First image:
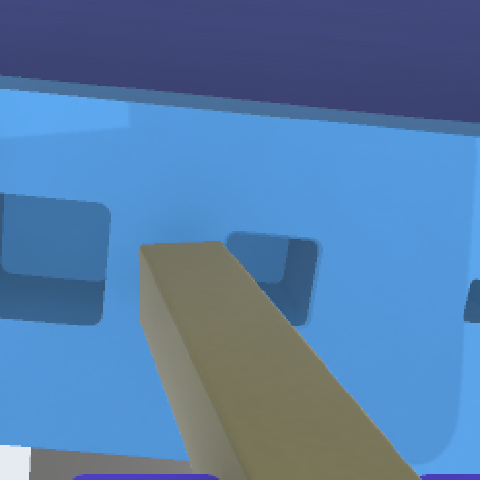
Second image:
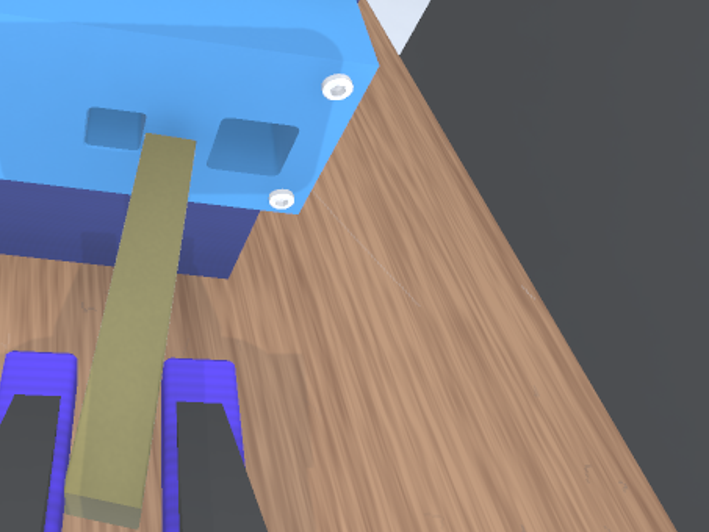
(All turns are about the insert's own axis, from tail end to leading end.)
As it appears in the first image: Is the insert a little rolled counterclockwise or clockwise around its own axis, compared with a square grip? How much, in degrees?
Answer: 0°
